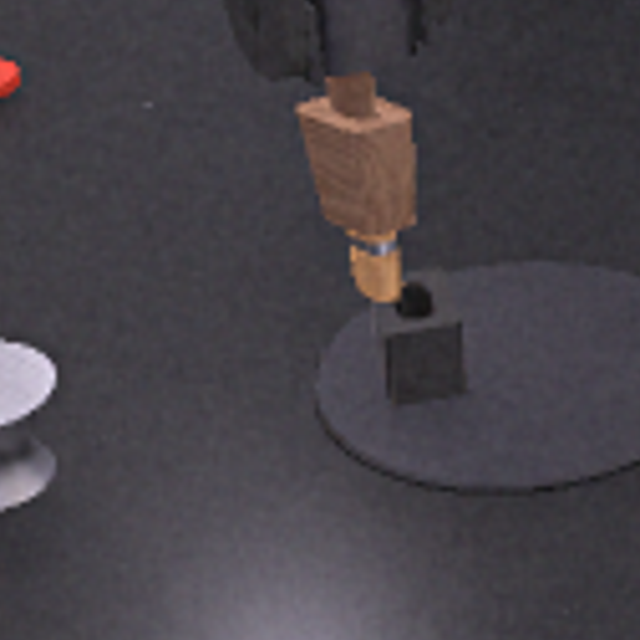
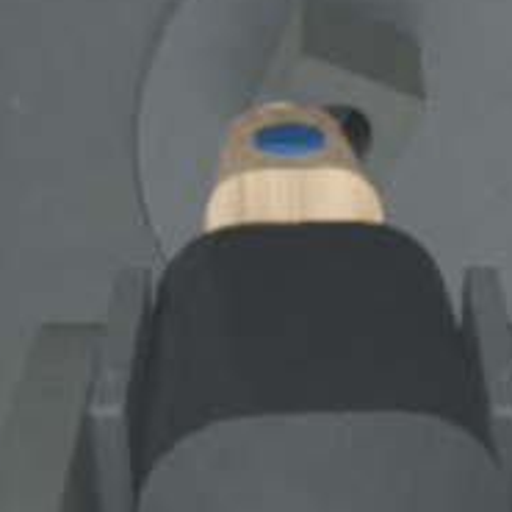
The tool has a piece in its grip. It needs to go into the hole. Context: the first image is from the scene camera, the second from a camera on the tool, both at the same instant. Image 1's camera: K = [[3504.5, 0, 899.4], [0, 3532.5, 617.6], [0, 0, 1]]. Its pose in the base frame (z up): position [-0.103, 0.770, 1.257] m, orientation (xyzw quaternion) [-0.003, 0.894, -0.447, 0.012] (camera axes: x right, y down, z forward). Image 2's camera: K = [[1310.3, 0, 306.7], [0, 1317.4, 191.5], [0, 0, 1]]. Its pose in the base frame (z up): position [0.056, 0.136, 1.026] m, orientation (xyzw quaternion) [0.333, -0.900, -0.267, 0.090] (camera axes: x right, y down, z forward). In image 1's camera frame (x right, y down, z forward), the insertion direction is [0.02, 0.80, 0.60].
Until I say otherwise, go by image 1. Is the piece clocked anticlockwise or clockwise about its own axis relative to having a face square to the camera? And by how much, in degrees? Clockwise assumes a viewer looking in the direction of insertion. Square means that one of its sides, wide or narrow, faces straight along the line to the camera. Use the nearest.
Can't tell exactly from this view: somewhere between 21° anticlockwise and 57° anticlockwise. A closer look or another angle would help.

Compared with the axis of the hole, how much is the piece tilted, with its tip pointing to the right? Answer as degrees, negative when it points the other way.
+1

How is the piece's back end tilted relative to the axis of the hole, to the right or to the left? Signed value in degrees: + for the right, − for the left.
-1

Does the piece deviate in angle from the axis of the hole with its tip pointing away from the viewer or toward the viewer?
toward

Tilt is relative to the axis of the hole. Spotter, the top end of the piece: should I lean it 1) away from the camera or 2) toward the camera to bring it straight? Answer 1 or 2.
2

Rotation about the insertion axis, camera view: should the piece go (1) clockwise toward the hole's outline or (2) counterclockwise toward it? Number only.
1

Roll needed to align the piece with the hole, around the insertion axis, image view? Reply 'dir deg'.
cw 23

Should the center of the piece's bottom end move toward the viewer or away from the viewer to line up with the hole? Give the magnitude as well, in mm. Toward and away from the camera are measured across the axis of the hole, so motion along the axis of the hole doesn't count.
0.2 mm away
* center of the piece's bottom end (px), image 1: [380, 294]
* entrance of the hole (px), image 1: [412, 300]
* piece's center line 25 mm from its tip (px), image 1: [362, 170]
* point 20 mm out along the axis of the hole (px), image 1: [402, 210]
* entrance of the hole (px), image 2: [327, 157]
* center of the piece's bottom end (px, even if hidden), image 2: [279, 146]
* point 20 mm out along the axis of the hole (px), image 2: [327, 263]
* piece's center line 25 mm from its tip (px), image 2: [288, 245]
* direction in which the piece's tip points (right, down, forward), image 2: [-0.06, -0.39, 0.92]
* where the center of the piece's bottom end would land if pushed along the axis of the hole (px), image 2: [279, 135]
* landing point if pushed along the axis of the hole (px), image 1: [381, 304]

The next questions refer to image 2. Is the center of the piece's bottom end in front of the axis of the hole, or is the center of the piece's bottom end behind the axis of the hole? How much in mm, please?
2.6 mm in front

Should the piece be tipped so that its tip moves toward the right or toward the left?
Its tip should move toward the right.

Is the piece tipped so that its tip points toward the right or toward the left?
Its tip points toward the left.
